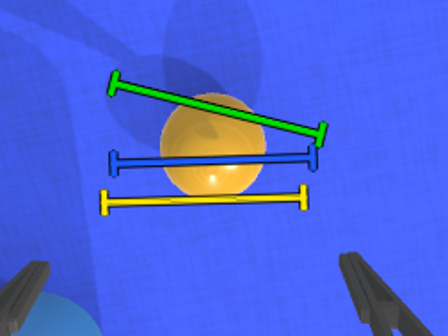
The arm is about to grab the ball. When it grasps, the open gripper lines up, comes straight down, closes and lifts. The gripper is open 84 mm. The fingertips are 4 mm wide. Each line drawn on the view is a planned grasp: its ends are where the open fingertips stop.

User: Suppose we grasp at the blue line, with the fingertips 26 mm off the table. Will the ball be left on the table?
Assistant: No
